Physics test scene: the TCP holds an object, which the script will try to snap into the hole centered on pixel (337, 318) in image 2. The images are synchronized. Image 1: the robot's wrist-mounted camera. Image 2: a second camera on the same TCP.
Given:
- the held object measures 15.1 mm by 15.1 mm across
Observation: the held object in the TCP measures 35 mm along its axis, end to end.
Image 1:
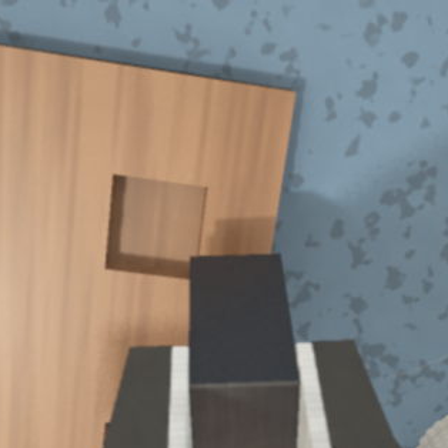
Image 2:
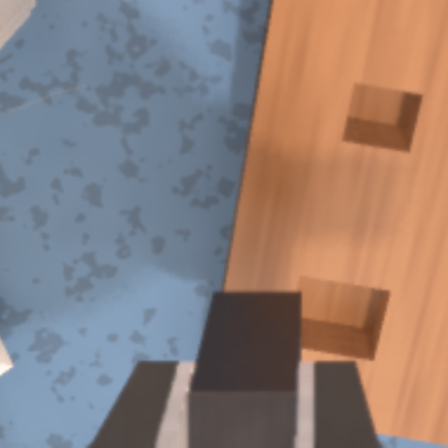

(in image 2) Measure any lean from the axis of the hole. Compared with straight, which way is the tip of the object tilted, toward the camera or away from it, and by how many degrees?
Away from the camera, 20°
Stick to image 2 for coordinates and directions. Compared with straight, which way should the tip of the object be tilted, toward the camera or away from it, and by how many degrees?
Toward the camera, 20°
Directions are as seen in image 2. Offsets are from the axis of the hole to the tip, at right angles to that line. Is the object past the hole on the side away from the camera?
No
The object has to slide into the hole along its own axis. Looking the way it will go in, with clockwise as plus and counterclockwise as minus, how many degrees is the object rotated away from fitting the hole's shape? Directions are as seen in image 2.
-10°
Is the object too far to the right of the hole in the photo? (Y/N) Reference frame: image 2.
N
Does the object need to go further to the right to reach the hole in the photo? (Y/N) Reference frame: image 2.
Y
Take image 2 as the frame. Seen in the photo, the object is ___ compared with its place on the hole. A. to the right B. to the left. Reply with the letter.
B
